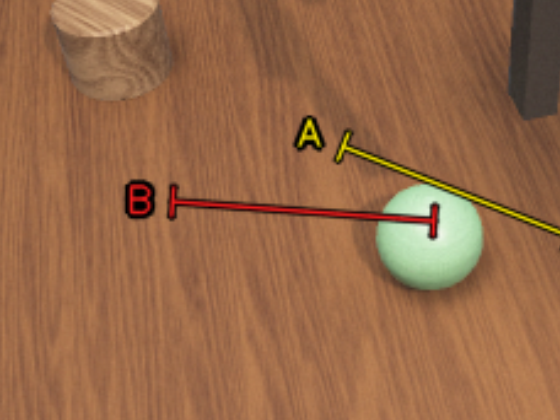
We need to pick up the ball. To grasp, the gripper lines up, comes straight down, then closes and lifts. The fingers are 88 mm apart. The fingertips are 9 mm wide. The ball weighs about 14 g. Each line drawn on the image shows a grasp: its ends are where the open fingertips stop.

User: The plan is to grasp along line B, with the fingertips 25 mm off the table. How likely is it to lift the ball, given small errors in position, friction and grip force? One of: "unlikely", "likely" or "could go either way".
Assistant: unlikely
